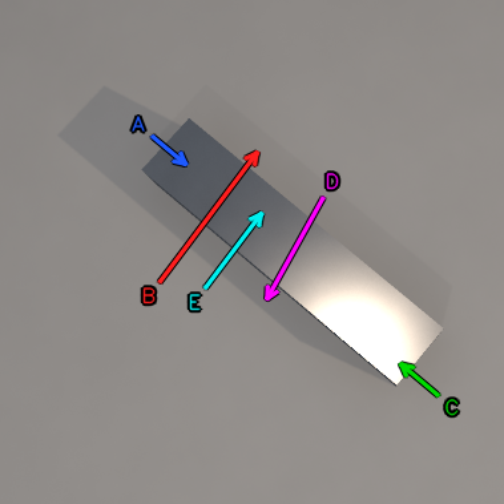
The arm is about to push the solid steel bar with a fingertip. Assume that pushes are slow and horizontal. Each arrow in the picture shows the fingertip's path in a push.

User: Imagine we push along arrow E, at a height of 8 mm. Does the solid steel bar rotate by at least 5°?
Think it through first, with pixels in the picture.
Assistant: The push goes from [205, 287] to [261, 213].
In the picture, it goes mostly up.
The center of mass is at [293, 253].
The push's line passes left of the center of mass.
Pushing up, left of the center of mass, turns it clockwise.
Answer: Yes.
